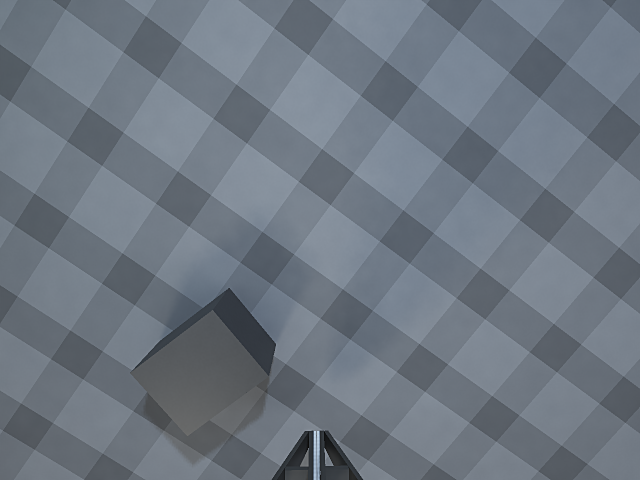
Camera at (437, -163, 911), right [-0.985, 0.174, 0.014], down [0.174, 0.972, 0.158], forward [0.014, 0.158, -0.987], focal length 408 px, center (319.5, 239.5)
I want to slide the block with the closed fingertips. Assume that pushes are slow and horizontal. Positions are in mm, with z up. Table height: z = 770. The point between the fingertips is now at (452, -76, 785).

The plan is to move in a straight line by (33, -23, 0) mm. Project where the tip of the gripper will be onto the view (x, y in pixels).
(206, 393)

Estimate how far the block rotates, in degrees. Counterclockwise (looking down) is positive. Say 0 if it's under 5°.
-29
